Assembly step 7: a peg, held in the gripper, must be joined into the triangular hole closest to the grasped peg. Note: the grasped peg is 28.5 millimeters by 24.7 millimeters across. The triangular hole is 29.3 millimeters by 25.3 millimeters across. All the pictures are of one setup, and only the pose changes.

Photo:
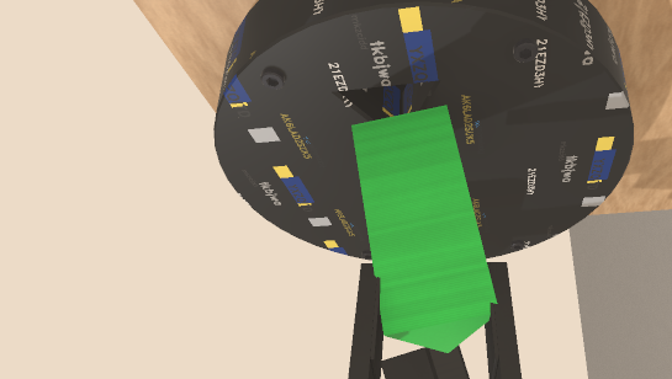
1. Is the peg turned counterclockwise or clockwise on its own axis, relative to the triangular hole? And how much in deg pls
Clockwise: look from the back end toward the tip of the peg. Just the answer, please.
2° clockwise
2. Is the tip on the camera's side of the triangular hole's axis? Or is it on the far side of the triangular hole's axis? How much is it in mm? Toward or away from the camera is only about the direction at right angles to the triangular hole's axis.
2.5 mm to the far side
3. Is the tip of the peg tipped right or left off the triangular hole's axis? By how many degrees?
10° left
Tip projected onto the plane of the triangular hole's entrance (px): (403, 115)

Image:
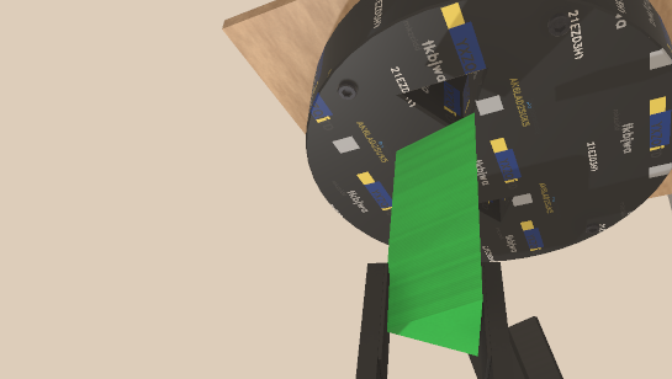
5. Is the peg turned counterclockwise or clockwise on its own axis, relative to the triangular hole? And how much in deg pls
12° counterclockwise
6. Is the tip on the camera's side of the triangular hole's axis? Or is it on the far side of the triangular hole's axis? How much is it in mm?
3.1 mm to the camera's side
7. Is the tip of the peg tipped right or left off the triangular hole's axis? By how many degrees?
0°
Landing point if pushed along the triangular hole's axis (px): (446, 95)

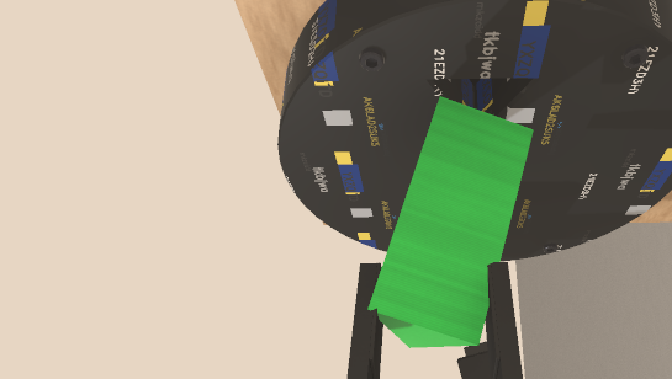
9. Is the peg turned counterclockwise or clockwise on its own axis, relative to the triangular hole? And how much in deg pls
11° clockwise
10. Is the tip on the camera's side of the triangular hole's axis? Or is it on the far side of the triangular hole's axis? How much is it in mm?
3.2 mm to the far side
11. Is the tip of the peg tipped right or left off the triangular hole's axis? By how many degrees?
16° right
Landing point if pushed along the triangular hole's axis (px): (478, 110)

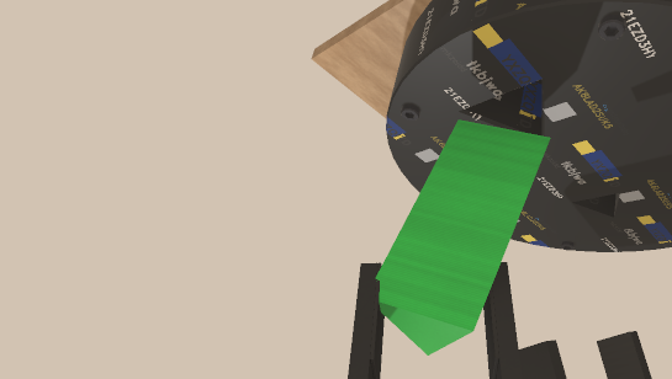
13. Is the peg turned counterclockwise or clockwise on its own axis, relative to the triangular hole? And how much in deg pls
33° clockwise
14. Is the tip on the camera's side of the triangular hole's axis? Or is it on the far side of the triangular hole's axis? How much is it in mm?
2.2 mm to the camera's side
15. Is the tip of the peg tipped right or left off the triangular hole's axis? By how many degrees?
11° right
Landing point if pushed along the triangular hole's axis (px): (510, 108)
